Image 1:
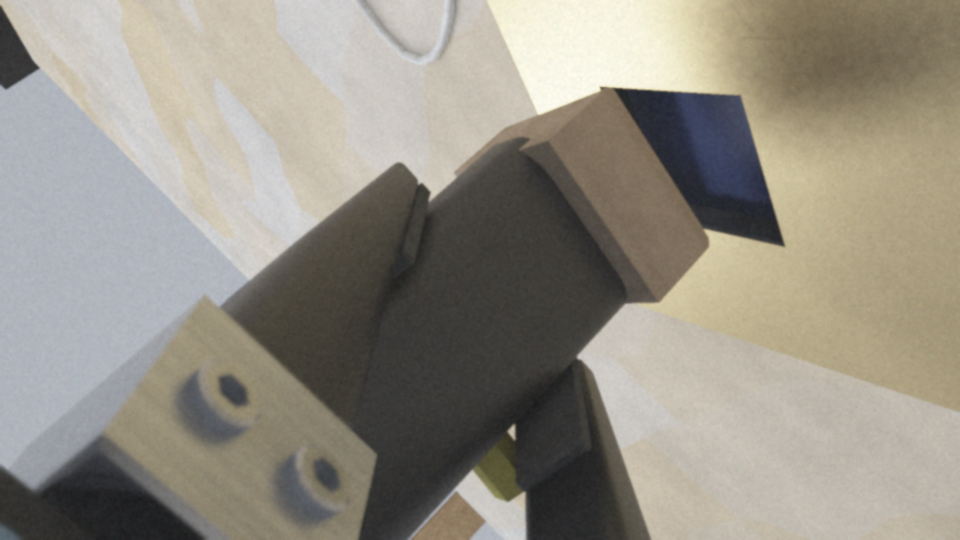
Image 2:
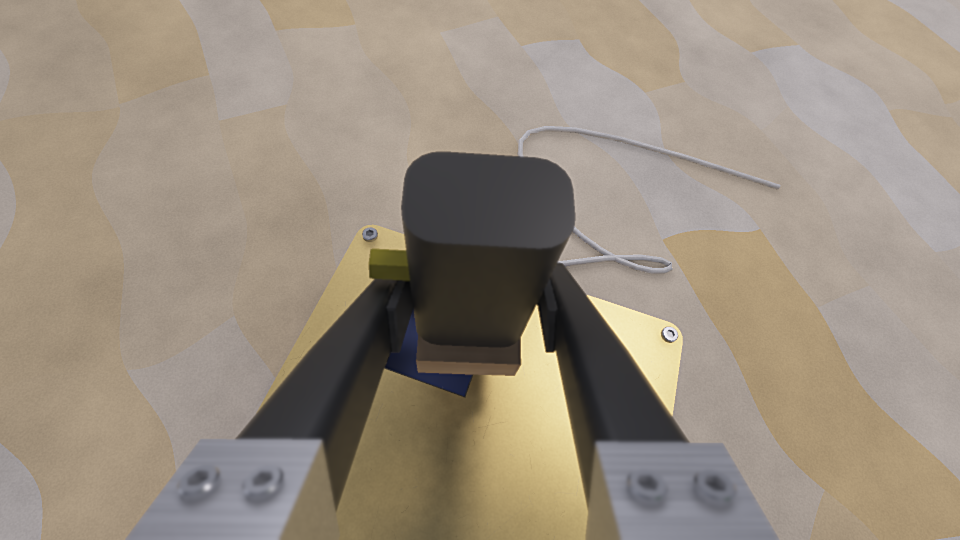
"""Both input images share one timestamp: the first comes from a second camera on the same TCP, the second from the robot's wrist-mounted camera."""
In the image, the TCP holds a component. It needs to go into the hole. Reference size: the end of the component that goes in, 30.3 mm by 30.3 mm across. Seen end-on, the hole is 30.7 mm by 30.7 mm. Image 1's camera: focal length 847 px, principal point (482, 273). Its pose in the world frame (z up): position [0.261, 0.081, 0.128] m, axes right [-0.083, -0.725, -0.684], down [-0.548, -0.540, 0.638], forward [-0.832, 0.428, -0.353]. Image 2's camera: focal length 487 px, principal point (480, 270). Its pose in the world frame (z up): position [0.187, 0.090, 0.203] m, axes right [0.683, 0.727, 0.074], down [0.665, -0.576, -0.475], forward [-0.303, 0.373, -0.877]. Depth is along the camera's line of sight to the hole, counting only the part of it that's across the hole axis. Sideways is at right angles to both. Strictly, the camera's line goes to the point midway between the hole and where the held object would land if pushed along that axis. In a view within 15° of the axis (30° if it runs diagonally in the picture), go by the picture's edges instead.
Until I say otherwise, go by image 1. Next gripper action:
Swing the component's back end 2° to the far side, pivoting on its tip. Twist it 18° clockwise, as seen from its back end. Shift the component 8 mm toward the bottom of the picture and 5 mm to the far side. Then slide it straight in.
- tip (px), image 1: (605, 178)
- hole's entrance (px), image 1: (689, 164)
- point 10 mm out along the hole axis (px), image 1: (656, 197)
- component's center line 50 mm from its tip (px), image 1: (397, 380)
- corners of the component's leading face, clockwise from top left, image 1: (514, 125), (612, 87), (709, 237), (600, 250)
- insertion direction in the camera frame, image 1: [0.68, -0.64, 0.35]
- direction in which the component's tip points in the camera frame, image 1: [0.67, -0.64, 0.39]
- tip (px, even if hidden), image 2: (467, 329)
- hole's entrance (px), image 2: (438, 341)
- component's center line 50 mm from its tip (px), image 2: (479, 260)
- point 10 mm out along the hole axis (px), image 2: (438, 331)
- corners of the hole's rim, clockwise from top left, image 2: (415, 292), (491, 318), (464, 395), (381, 365)
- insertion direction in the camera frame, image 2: [-0.07, 0.47, 0.88]
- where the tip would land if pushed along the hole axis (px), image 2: (465, 347)
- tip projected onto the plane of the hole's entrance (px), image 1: (668, 118)

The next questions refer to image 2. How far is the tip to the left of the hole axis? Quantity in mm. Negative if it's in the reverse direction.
-10

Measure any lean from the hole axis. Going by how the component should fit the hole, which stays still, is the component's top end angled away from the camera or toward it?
The top end is angled 3 degrees toward the camera.

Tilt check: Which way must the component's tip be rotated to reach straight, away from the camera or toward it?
The tip must be rotated 3° toward the camera.
